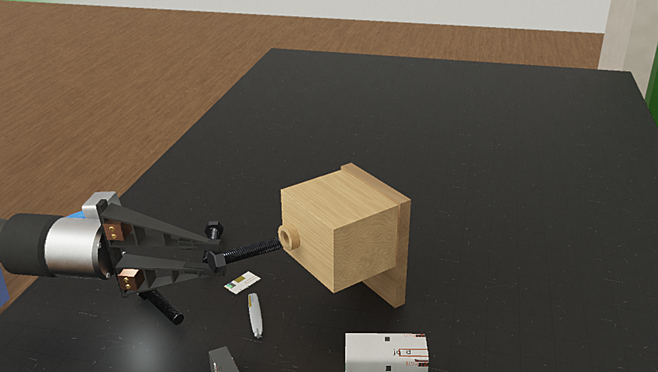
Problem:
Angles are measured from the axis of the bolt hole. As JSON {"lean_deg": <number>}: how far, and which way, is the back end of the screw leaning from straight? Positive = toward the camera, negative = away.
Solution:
{"lean_deg": 4}
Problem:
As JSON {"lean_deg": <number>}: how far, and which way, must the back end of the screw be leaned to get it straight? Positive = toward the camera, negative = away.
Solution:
{"lean_deg": -4}
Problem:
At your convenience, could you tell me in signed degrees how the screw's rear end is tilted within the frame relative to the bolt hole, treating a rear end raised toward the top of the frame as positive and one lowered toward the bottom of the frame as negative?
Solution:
+4°
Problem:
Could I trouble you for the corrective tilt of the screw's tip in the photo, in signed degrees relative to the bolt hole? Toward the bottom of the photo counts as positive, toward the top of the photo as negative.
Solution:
-4°
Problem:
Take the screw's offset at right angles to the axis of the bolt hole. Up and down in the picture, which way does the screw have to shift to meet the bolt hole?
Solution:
Up
